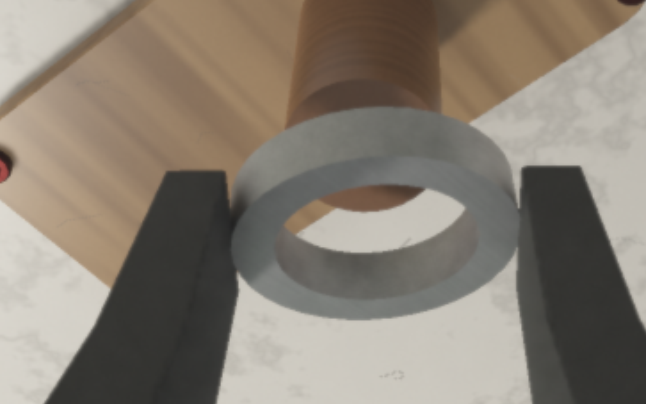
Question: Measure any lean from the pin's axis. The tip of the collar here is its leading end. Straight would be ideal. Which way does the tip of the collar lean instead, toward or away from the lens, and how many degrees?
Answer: Toward the lens, 16.9°
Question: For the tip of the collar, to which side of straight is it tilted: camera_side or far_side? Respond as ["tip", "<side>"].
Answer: ["tip", "camera_side"]
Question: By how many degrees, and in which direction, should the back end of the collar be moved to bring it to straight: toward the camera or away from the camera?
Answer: 16.9°, toward the camera
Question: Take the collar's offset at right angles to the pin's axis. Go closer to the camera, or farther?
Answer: Farther.
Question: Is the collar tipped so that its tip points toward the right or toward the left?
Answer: Its tip points toward the left.
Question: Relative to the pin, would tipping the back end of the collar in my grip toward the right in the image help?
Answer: No
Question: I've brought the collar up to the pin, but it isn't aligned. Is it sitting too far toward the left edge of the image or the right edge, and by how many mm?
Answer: The right edge, 1.4 mm
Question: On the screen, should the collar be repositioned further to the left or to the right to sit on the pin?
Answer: It should be repositioned further to the left.
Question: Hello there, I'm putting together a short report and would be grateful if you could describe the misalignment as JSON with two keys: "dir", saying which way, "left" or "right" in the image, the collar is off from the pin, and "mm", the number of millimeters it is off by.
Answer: {"dir": "right", "mm": 1.4}
